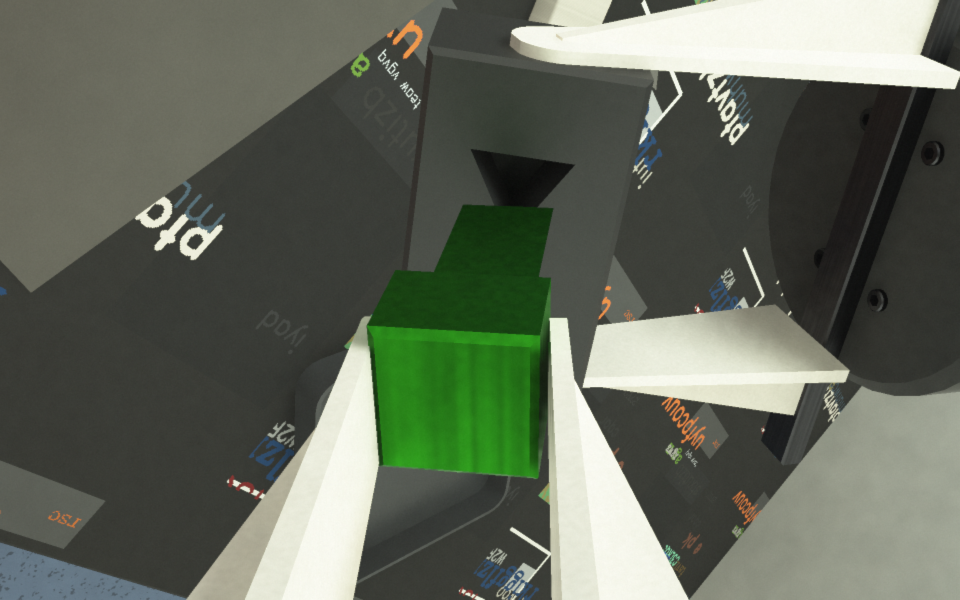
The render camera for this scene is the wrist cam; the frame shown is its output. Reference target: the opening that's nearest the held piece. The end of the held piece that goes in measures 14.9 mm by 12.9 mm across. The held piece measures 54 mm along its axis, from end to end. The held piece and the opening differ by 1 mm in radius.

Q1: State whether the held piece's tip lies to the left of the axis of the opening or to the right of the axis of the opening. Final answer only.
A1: Left

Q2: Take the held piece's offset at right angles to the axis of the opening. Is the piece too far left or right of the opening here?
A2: left

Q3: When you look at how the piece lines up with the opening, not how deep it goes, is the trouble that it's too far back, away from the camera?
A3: Yes

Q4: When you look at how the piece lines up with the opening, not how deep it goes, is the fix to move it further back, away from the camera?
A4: No

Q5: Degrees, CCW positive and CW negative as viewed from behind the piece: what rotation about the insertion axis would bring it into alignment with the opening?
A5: -9°

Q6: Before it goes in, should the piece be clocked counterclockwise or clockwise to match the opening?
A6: clockwise

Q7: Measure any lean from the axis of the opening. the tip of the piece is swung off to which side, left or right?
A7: right

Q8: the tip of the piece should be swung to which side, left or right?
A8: left
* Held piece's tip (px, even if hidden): [508, 228]
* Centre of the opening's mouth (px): [518, 185]
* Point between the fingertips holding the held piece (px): [468, 349]
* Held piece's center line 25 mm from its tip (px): [487, 297]
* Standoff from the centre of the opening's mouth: 11.9 mm
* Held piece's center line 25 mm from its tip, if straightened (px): [505, 299]
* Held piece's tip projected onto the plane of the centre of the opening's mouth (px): [510, 200]
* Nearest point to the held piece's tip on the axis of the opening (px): [517, 211]
